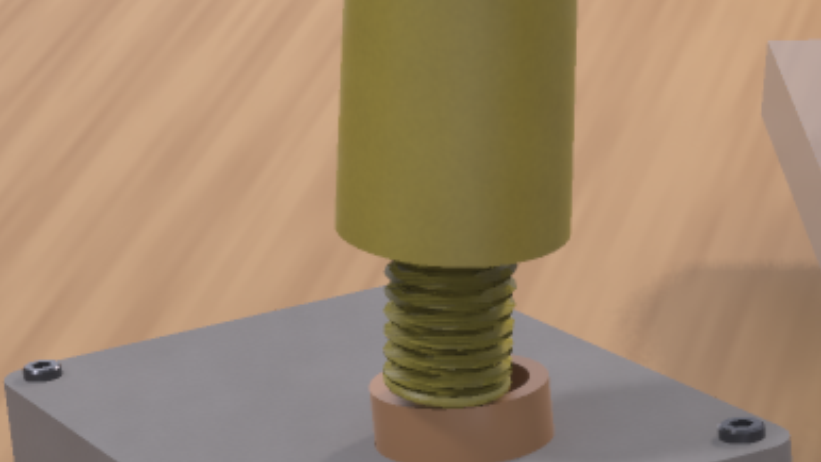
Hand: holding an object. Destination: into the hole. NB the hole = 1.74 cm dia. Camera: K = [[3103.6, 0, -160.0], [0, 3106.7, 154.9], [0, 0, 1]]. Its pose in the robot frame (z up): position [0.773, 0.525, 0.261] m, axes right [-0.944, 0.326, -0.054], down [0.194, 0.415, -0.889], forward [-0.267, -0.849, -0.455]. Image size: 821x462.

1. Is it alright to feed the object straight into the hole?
Not yet. Swing the object's tail end 7° to the left and 4° further from the camera, pivoting on its tip. Shift the object 1.5 mm to the right and 4.8 mm further from the camera. Then push it straight in.

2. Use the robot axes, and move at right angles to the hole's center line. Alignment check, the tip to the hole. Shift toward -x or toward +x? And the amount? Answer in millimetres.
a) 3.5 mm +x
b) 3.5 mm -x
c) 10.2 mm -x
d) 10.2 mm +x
b

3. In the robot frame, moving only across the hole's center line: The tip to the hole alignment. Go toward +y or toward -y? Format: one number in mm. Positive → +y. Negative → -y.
-3.5

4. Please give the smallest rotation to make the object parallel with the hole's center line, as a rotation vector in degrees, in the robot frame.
[7, 4, 1]

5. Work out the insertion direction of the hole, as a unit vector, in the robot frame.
[0.00, 0.26, -0.97]

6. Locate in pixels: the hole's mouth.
[458, 380]

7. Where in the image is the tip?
[446, 384]

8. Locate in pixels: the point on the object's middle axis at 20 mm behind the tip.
[451, 230]

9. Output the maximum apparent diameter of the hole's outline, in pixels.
142 px

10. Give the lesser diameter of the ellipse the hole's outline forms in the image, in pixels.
44 px

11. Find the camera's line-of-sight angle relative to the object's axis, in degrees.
68°

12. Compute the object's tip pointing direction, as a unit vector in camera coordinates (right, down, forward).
[0.03, 0.95, 0.31]

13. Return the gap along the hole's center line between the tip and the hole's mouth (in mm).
1.1 mm

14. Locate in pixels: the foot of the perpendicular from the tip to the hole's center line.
[457, 371]

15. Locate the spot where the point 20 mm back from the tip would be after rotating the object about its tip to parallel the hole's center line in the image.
[431, 227]

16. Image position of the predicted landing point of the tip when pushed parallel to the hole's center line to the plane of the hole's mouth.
[447, 393]
